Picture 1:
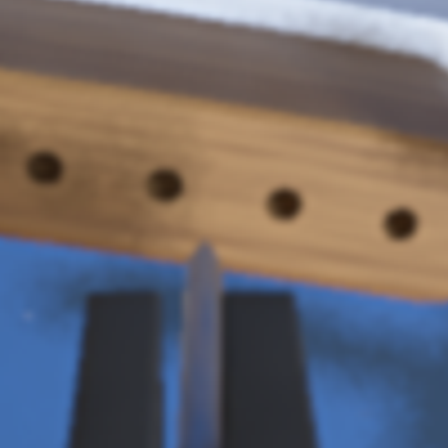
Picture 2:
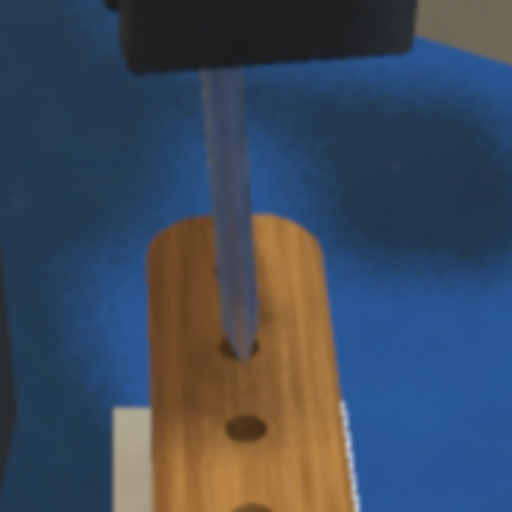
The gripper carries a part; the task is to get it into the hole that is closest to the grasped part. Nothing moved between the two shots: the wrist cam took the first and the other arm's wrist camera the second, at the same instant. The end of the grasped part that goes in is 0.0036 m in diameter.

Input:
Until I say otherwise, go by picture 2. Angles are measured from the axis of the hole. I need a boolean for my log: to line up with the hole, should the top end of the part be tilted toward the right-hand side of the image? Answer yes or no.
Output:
yes
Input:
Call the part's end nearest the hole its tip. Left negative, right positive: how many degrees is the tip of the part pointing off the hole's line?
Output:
4°
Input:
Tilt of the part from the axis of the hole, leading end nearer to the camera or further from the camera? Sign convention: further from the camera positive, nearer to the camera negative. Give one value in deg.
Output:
-1
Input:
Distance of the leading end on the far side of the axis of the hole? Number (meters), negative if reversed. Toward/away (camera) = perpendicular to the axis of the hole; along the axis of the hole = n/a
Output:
-0.0043
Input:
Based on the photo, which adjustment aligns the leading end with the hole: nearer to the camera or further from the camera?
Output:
further
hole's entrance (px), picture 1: (165, 185)
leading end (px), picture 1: (205, 240)
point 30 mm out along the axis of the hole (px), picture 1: (162, 314)
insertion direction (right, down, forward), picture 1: [0.03, -0.57, 0.82]
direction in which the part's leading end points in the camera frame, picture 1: [0.06, -0.61, 0.79]
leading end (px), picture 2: (244, 365)
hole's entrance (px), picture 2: (245, 428)
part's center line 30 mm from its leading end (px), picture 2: (223, 93)
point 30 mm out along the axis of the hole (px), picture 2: (247, 180)
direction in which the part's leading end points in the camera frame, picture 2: [0.06, 0.79, 0.61]
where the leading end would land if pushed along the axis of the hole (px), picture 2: (243, 457)
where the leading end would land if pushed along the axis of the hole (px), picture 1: (203, 195)
